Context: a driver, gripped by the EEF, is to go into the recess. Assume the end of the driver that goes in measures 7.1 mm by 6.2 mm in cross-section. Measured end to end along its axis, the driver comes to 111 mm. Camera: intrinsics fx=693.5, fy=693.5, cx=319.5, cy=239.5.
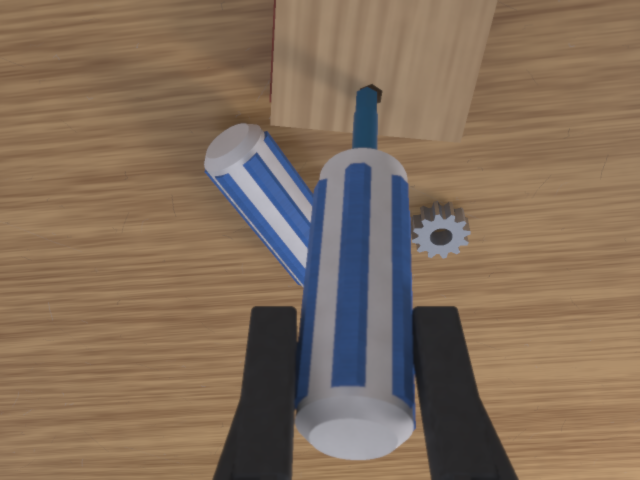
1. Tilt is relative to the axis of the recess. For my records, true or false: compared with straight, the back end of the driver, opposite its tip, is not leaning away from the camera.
False

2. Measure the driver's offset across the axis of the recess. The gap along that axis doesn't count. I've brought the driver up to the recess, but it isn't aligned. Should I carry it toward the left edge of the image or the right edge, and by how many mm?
The right edge, 1 mm

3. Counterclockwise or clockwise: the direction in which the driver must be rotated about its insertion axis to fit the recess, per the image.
clockwise

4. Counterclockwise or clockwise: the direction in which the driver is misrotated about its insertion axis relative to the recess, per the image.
counterclockwise

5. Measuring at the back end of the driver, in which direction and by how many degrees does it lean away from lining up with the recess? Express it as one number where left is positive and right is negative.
+3°

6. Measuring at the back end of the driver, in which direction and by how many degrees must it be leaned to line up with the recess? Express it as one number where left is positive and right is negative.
-3°

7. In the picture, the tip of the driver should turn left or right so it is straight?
left
